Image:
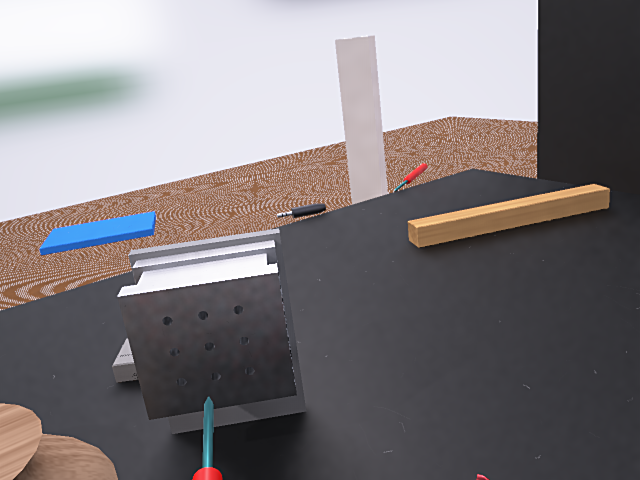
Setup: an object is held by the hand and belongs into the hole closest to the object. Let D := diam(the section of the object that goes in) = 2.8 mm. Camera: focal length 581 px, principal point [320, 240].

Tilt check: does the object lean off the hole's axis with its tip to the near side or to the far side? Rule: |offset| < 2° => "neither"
neither

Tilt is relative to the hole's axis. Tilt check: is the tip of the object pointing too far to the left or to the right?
left

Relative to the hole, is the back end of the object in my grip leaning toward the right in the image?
Yes

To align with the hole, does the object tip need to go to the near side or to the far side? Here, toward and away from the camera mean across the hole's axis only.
far side

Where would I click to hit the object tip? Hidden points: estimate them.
[208, 397]

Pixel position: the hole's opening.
[215, 376]

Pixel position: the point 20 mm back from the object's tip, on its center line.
[208, 435]

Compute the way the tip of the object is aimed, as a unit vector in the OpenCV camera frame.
[-0.17, -0.31, 0.94]

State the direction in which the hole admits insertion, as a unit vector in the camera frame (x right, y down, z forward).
[-0.11, -0.32, 0.94]

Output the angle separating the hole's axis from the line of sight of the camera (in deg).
32°

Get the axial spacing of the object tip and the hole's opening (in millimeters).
14 mm

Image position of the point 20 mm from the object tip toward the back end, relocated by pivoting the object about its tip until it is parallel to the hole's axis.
[204, 436]

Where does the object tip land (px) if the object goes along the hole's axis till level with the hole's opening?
[211, 374]
